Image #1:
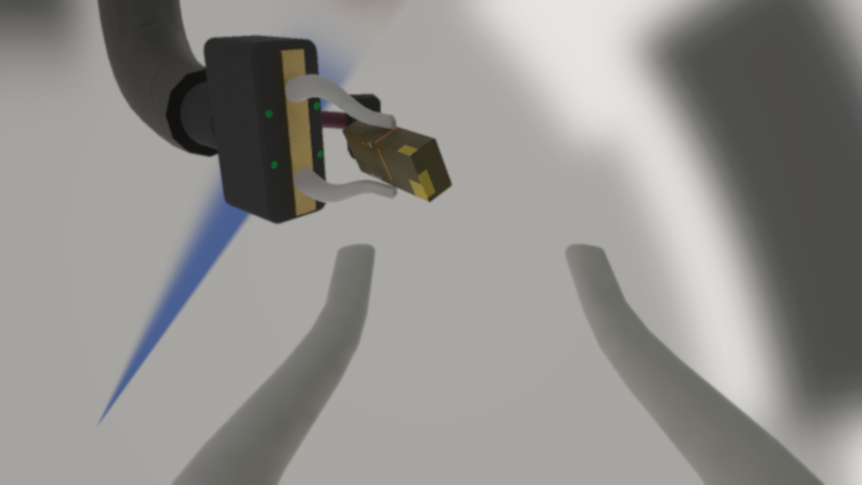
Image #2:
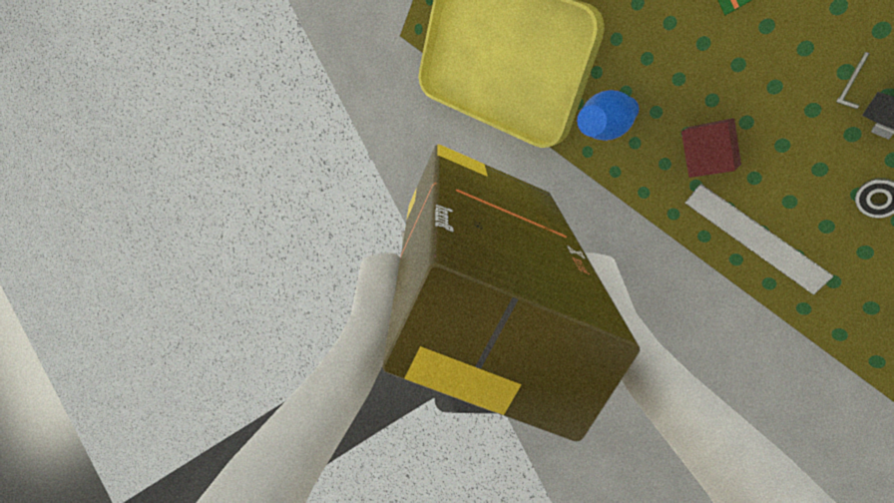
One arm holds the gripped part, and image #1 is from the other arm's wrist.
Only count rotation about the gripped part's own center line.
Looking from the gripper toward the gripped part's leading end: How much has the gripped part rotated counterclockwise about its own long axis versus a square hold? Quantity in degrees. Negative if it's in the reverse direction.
-24
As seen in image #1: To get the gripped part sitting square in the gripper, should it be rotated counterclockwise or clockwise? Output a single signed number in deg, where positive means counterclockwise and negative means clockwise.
-24
